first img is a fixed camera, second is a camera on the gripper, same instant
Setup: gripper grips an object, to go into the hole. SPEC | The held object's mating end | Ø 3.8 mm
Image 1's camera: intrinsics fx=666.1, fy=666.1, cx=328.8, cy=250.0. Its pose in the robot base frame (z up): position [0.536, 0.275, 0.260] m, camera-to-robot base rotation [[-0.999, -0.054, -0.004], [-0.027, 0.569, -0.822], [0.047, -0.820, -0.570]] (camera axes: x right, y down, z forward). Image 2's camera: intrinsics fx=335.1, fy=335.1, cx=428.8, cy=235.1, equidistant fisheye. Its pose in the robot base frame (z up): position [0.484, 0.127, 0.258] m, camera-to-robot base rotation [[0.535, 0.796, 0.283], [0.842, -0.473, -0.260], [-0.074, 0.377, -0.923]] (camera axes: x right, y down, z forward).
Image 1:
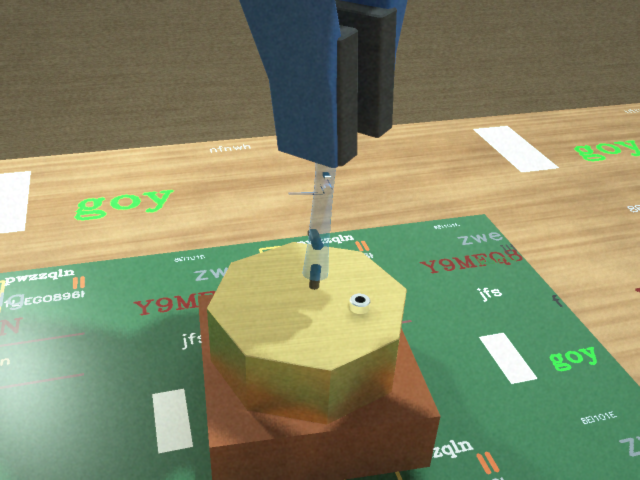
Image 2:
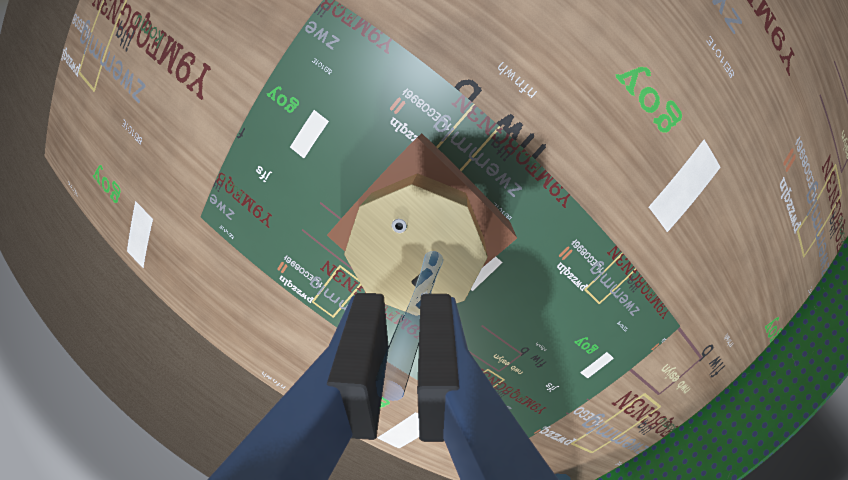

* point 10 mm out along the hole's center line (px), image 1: [362, 279]
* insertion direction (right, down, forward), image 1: [-0.05, 0.82, 0.57]
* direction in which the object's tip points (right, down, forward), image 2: [0.16, -0.38, 0.91]

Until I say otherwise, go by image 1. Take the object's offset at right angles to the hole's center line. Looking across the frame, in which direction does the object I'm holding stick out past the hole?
To the left.

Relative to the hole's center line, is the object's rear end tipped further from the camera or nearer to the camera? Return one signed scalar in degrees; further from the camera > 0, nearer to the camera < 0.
5

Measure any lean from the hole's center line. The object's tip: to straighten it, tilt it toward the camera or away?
Away, by 5°.
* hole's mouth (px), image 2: [399, 226]

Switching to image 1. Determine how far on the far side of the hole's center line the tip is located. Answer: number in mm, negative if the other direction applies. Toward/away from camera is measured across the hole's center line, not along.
-13
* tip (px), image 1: [314, 286]
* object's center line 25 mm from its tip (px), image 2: [426, 279]
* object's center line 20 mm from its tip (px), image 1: [318, 239]
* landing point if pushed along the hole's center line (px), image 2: [436, 242]
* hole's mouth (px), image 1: [360, 299]
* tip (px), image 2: [435, 254]
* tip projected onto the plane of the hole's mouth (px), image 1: [312, 317]

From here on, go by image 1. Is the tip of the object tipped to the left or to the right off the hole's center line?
left

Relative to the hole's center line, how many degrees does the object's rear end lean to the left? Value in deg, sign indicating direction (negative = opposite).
-2

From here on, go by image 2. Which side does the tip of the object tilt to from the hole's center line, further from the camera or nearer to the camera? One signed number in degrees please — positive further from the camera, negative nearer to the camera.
-2

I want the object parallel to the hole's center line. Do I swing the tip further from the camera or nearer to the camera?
further
